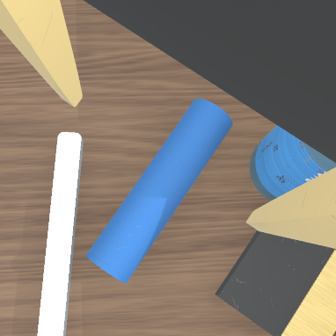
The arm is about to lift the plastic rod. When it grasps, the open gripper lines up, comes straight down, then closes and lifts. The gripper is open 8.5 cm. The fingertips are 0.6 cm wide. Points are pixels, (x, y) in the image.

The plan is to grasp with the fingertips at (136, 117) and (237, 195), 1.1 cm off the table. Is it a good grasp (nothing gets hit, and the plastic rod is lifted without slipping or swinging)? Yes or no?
Yes
